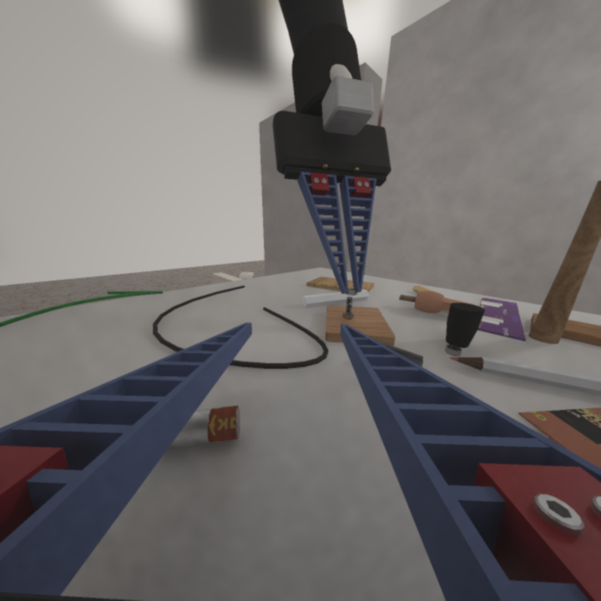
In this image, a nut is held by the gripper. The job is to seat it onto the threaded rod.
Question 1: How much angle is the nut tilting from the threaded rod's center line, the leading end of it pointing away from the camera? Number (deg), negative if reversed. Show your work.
If it were straight, the nut would be seen about 74° from end-on
It's seen about 80° from end-on
Its back end leans 80 - 74 = 6° away from the camera, so its leading end points toward the camera
Answer: -6
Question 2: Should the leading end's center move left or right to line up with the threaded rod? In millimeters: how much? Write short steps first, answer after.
Leading end at (350, 294), threaded rod at (349, 297)
Gap along the axis ≈ 2.3 mm
Pushed straight on, it lands at (350, 296)
Its miss has a component of 0.7 px right
Scale that way ≈ 1.04 px/mm
Offset = 0.7 / 1.04 = 0.7 mm
Answer: 0.7 mm left
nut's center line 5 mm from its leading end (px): (351, 289)
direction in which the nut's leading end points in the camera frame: [-0.04, 0.97, 0.23]
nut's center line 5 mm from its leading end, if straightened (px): (351, 289)
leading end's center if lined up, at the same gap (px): (350, 295)
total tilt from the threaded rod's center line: 6°
